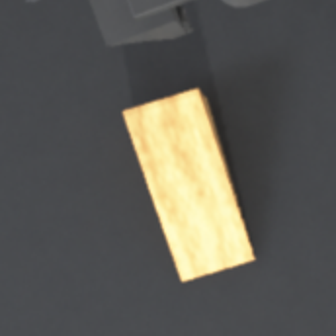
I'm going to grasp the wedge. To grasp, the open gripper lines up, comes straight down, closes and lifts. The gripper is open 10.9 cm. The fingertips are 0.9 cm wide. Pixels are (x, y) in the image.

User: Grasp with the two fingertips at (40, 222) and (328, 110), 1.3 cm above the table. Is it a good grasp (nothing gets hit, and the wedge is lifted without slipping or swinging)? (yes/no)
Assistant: yes
